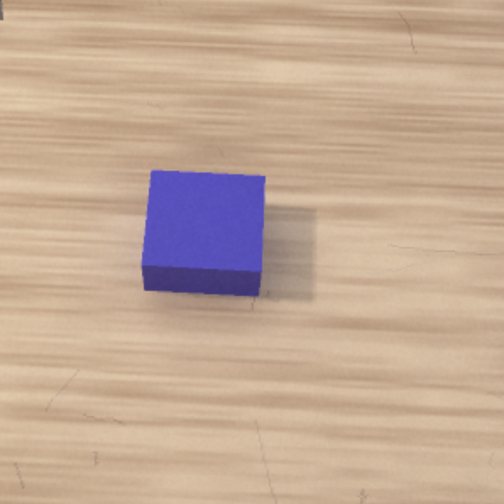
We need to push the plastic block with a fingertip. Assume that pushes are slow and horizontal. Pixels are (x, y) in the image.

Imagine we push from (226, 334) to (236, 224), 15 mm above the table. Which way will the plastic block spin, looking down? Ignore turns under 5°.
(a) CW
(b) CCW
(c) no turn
b
